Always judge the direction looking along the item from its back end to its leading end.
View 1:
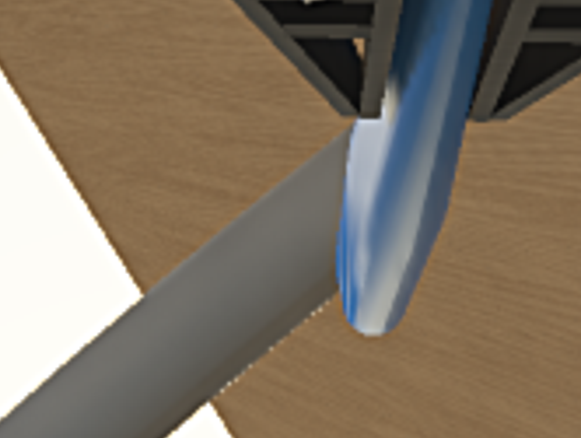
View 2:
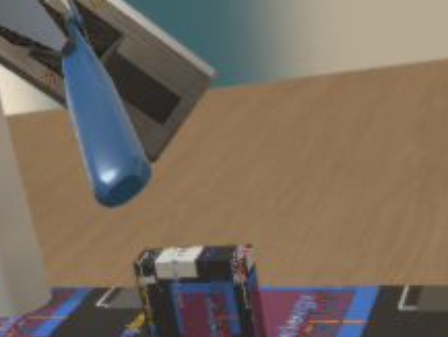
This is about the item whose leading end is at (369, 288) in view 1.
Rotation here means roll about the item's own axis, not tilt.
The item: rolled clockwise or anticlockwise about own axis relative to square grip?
anticlockwise
